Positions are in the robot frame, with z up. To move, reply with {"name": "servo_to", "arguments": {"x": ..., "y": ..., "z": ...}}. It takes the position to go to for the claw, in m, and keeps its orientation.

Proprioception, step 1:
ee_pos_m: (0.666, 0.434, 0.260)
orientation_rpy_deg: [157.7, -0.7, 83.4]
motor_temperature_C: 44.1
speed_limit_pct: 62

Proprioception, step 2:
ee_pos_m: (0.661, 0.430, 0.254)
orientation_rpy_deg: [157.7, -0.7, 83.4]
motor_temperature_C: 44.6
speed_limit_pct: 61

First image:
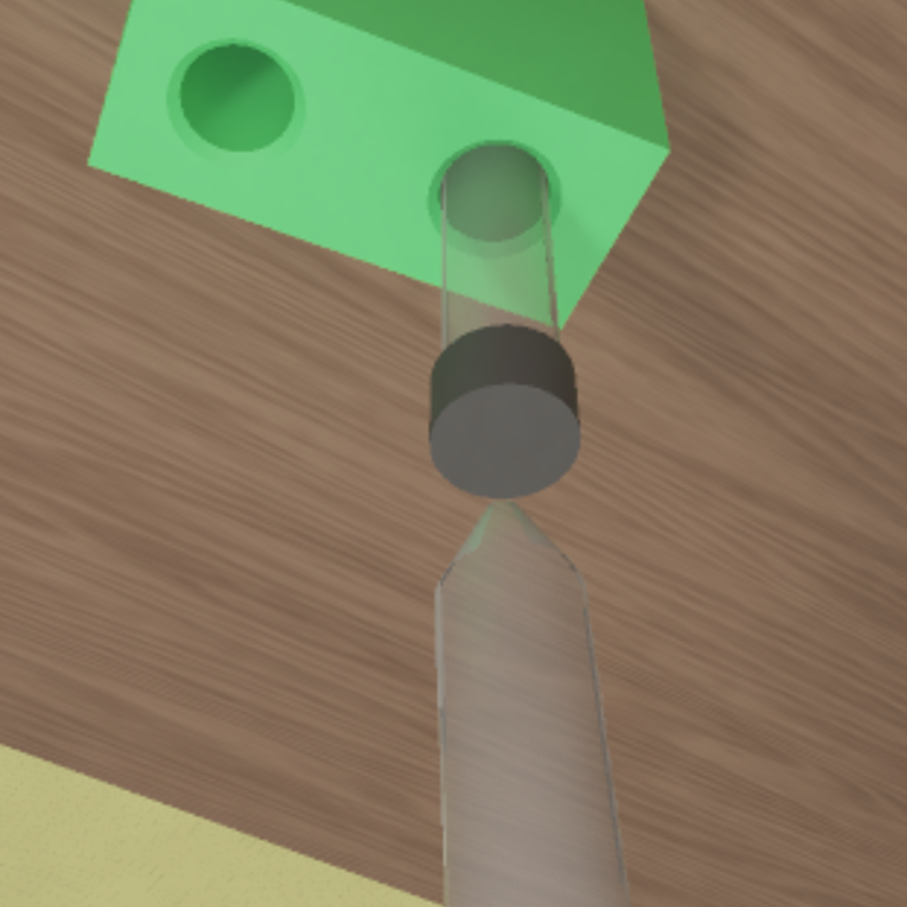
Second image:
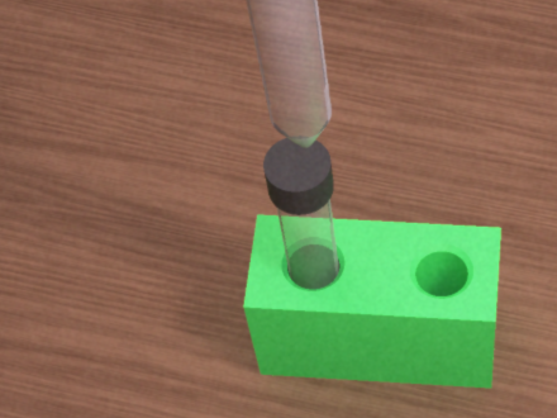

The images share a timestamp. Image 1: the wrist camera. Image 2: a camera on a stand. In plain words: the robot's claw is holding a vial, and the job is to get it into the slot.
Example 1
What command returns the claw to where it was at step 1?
{"name": "servo_to", "arguments": {"x": 0.666, "y": 0.434, "z": 0.260}}
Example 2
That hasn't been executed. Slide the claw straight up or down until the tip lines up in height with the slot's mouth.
{"name": "servo_to", "arguments": {"x": 0.661, "y": 0.430, "z": 0.171}}
